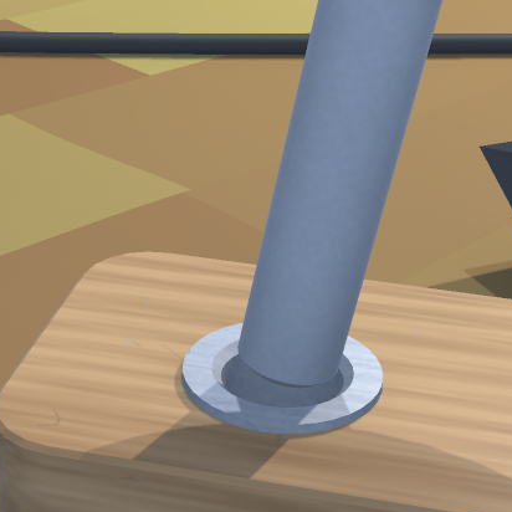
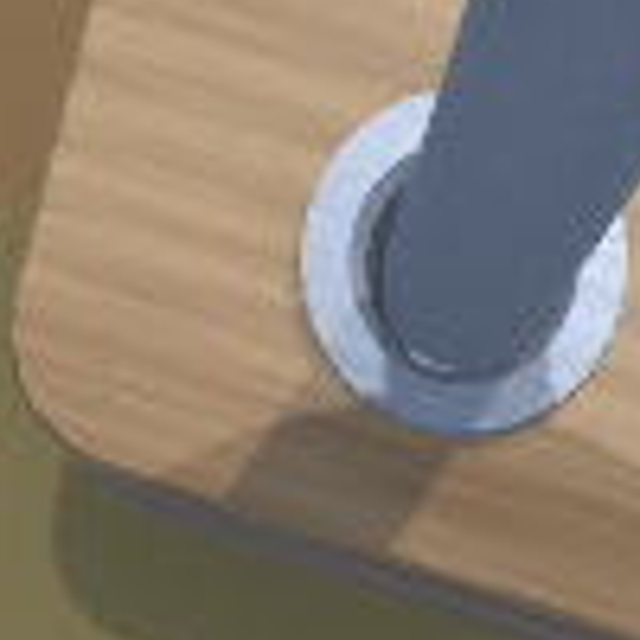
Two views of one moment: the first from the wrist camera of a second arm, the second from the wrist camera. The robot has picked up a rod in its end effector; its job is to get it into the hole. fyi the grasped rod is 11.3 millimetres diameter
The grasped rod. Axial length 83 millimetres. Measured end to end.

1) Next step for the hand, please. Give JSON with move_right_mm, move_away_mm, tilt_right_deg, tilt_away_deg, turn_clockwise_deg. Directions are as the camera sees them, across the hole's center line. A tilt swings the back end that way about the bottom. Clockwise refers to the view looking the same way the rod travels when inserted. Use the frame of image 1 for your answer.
{"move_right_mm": -0.3, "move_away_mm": 2.2, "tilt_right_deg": -9, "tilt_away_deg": -1, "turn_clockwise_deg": 0}
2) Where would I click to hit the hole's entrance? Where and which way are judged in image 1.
(282, 369)
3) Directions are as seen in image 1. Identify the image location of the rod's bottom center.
(285, 365)
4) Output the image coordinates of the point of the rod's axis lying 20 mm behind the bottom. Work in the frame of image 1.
(328, 199)
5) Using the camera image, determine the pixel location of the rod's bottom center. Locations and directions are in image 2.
(463, 289)
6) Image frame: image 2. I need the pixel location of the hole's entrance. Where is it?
(463, 263)
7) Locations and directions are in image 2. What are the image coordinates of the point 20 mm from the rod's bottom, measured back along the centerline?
(516, 181)
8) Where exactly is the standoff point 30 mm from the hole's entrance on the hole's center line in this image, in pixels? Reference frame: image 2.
(455, 71)
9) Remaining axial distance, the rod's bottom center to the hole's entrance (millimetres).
1.8 mm
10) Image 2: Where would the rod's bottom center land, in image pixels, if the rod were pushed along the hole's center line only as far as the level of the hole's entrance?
(463, 297)
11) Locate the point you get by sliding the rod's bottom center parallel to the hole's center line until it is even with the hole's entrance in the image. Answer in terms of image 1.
(285, 379)
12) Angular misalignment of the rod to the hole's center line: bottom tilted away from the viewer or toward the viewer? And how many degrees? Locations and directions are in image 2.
0°
